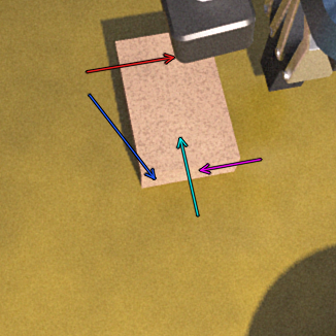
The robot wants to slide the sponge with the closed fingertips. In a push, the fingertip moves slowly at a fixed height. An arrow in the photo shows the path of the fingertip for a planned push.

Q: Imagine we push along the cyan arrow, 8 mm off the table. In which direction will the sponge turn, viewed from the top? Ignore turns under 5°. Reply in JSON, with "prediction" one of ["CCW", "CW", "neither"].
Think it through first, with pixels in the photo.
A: The push goes from [197, 215] to [180, 138].
In the photo, it goes mostly up.
The center of mass is at [174, 106].
The push's line passes through the center of mass.
Pushing up, through the center of mass, slides it with almost no turn.
Answer: {"prediction": "neither"}
